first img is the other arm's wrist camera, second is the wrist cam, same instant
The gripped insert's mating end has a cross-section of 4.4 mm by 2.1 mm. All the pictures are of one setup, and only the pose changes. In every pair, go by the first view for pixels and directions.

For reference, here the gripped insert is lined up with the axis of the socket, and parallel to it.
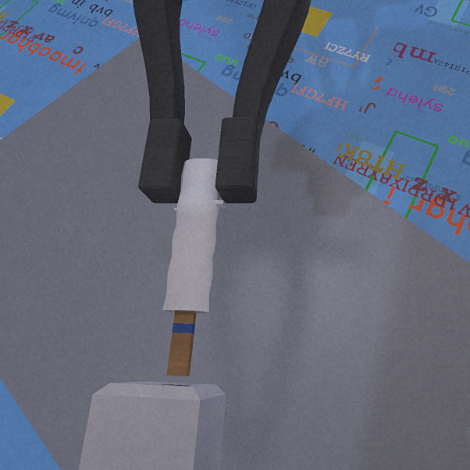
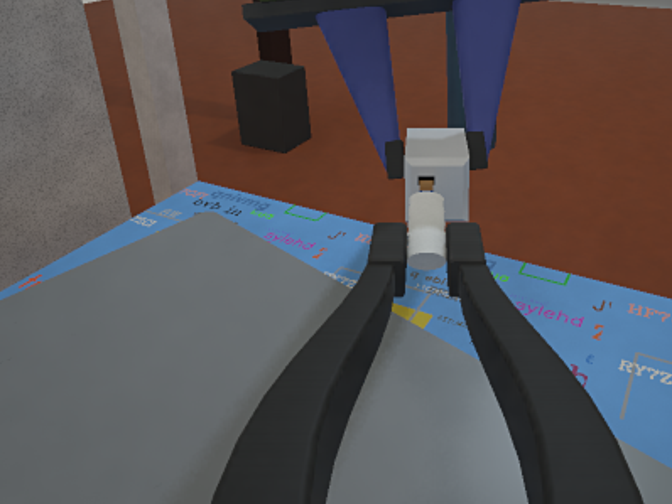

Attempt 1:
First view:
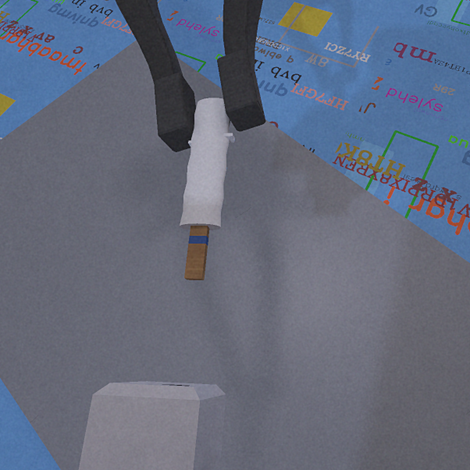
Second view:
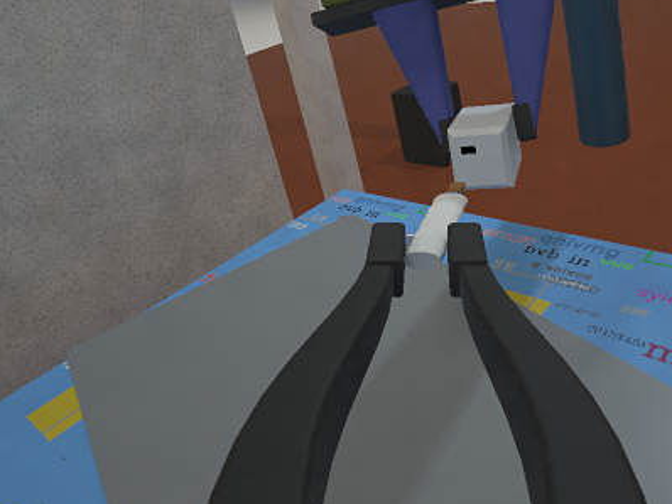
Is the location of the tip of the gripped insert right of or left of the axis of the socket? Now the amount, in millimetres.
Right, 1 mm
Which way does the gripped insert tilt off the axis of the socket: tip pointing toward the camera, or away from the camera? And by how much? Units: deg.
0.0 deg
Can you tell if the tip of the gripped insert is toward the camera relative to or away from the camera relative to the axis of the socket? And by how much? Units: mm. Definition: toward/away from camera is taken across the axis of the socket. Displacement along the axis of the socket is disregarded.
Away, 4 mm
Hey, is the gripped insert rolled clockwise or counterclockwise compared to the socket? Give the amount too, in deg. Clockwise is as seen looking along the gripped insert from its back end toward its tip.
0.0 deg
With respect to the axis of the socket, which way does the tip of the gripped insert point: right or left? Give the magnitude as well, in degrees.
0.0 deg
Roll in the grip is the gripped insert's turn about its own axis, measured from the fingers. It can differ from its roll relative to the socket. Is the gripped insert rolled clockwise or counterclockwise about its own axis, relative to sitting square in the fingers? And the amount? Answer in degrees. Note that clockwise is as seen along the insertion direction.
Counterclockwise, 9.0 deg
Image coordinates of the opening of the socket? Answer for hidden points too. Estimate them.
[177, 385]
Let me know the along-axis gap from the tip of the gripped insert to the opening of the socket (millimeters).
23 mm

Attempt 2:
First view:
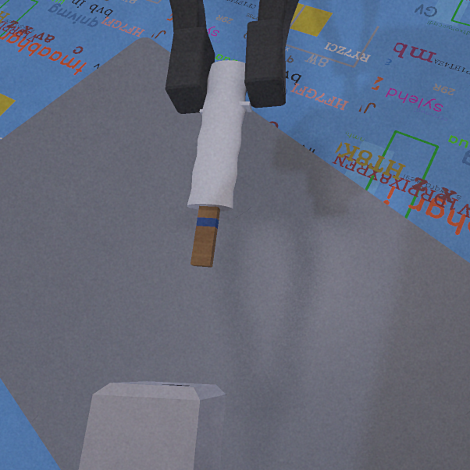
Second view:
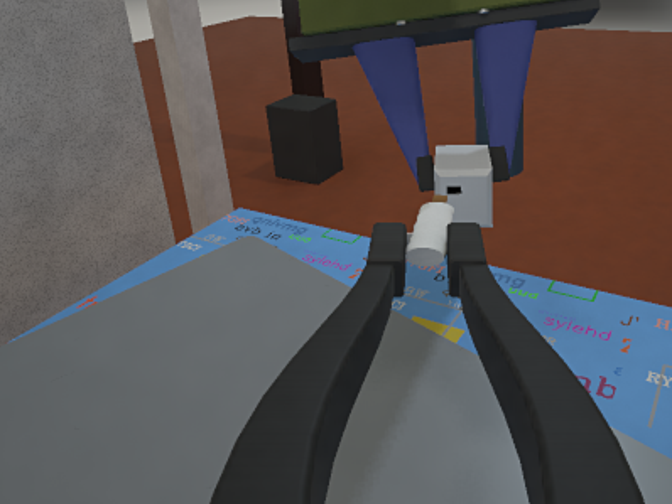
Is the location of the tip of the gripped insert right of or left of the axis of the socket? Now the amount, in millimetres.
Right, 2 mm
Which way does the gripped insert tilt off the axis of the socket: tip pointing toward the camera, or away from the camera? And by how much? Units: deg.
Away, 5.2 deg
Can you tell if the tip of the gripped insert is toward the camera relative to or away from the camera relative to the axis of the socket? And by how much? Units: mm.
Toward, 7 mm
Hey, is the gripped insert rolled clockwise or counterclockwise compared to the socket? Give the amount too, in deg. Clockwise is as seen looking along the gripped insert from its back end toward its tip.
Clockwise, 1.9 deg
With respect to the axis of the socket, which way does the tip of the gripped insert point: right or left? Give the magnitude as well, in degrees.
Left, 1.9 deg
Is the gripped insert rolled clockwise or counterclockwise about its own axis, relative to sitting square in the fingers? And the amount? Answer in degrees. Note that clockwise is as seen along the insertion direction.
Clockwise, 0.4 deg
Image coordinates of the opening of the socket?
[177, 385]
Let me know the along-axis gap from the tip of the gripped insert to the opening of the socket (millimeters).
24 mm

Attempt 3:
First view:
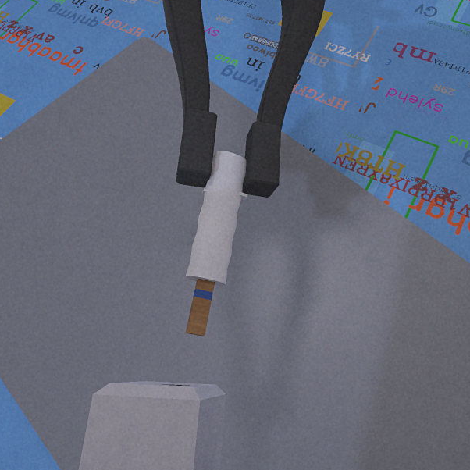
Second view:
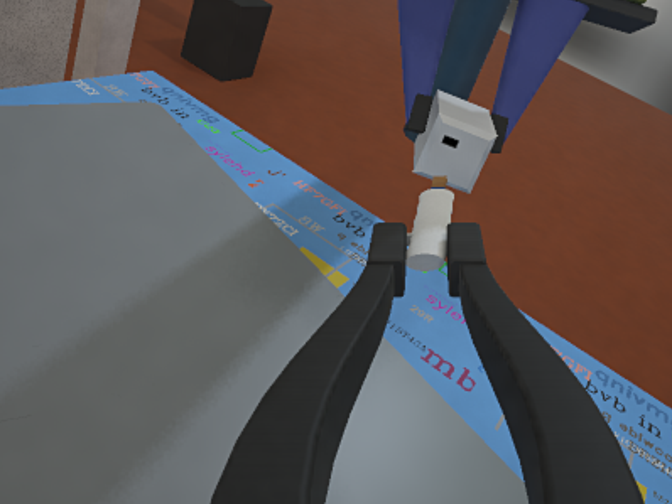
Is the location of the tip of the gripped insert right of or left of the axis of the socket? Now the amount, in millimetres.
Right, 3 mm
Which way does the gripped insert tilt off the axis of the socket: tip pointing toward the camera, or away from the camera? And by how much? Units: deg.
Toward, 2.6 deg
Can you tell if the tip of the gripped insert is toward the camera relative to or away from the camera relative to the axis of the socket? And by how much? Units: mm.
Away, 9 mm
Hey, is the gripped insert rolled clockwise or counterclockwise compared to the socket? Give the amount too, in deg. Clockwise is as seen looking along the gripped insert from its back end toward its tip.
Counterclockwise, 27.5 deg
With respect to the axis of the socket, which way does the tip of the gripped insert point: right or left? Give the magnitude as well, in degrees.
Left, 5.4 deg
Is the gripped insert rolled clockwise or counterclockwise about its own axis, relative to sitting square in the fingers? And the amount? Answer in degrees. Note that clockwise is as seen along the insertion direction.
Counterclockwise, 5.2 deg
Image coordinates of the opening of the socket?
[177, 385]
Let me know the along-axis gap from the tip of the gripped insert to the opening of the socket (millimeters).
11 mm

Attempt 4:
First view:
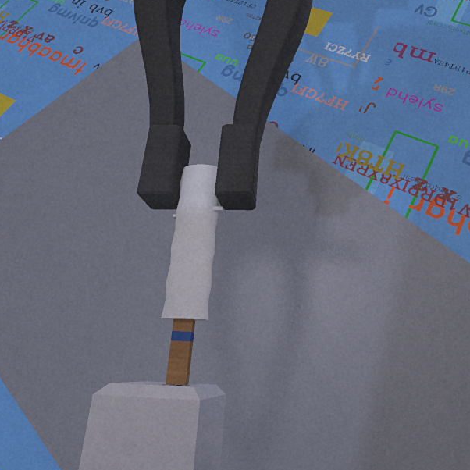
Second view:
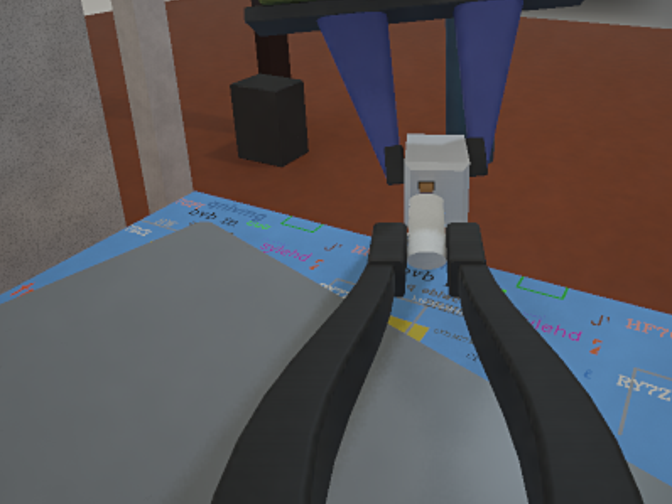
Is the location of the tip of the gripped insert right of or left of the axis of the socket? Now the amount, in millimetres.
0 mm
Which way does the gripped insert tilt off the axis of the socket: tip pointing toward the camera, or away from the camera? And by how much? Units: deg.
Toward, 0.2 deg
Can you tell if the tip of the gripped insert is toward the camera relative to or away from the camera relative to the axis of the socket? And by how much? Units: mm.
0 mm
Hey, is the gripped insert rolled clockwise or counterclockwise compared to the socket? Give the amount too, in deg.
0.0 deg
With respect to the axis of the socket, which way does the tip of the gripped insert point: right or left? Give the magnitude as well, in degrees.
0.0 deg
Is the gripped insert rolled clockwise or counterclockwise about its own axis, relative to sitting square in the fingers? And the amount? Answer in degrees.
Clockwise, 0.8 deg
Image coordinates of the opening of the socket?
[177, 385]
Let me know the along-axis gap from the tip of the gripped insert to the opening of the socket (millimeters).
0 mm

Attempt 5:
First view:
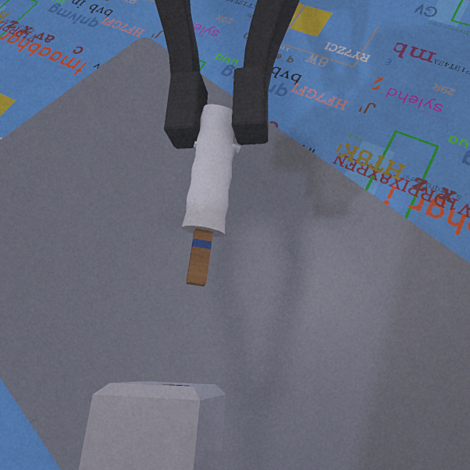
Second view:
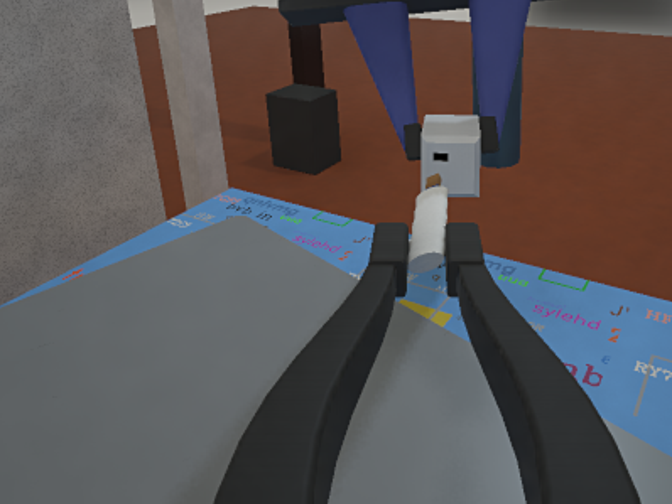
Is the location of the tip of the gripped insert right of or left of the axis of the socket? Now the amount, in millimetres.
Right, 2 mm
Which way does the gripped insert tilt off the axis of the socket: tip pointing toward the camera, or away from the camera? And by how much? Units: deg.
Toward, 5.0 deg
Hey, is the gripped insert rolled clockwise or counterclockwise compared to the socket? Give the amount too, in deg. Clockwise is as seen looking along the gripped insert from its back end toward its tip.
Counterclockwise, 25.5 deg
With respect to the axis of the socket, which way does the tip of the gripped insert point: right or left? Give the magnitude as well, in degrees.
Left, 1.8 deg
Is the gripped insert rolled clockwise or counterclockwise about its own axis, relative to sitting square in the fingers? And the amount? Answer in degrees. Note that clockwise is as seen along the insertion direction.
Counterclockwise, 25.7 deg
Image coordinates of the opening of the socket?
[177, 385]
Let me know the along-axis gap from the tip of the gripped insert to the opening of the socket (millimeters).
21 mm
